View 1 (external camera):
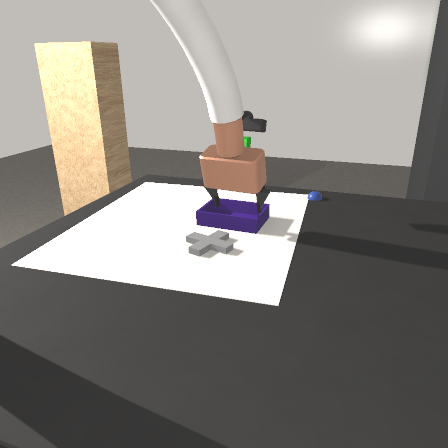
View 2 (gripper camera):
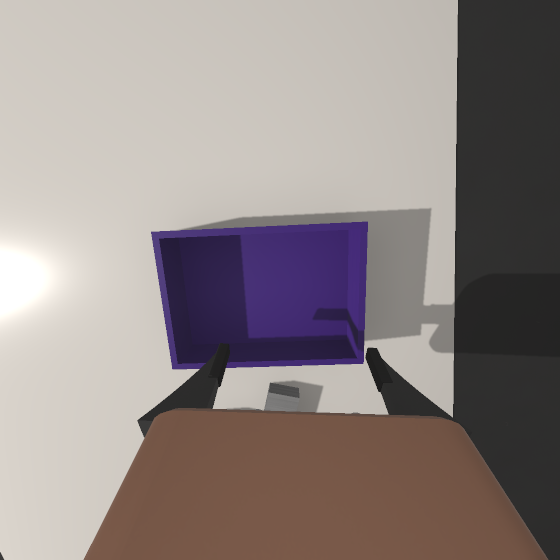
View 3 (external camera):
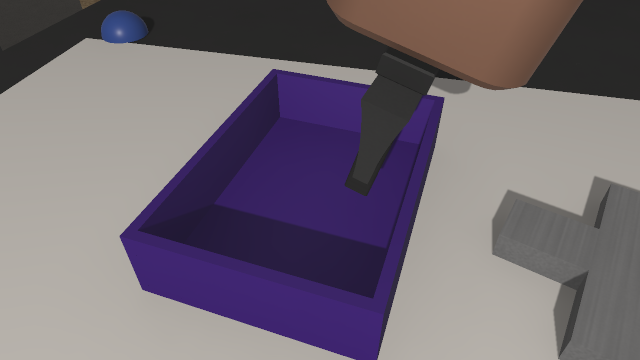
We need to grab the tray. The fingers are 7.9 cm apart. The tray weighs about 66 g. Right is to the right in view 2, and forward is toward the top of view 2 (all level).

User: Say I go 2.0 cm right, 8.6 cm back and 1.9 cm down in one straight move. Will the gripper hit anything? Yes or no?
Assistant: No
